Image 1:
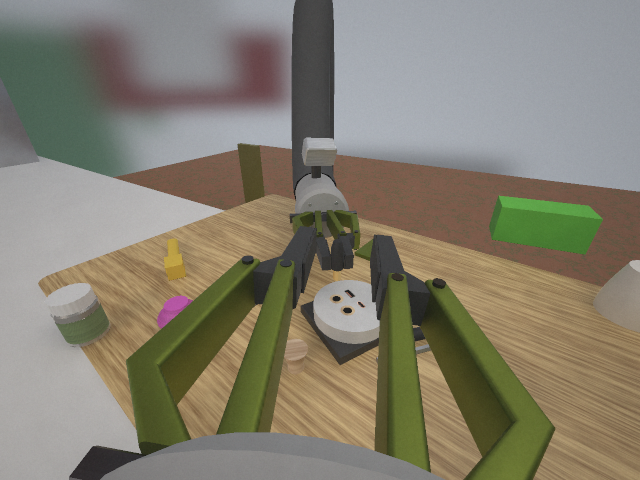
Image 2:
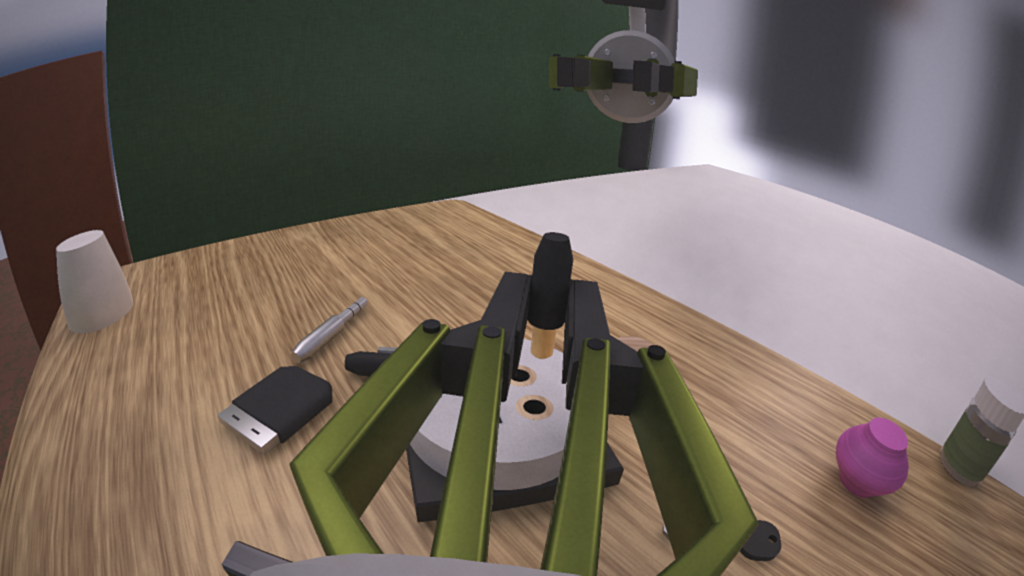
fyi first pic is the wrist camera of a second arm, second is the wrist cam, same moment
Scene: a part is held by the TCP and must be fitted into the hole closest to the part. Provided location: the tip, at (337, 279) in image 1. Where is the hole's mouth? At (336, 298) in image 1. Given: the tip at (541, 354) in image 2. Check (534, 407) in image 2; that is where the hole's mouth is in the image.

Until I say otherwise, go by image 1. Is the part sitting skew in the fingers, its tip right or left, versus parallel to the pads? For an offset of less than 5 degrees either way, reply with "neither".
neither
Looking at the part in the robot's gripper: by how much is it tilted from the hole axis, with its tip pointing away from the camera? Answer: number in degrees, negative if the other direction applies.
0
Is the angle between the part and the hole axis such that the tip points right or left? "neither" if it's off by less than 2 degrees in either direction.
neither
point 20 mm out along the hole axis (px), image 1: (336, 283)
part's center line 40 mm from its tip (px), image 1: (337, 244)
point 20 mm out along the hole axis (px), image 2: (540, 365)
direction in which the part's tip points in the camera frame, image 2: [-0.08, 0.89, 0.45]
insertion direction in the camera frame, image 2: [-0.07, 0.89, 0.45]
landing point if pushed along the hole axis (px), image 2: (534, 407)
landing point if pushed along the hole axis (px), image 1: (336, 298)
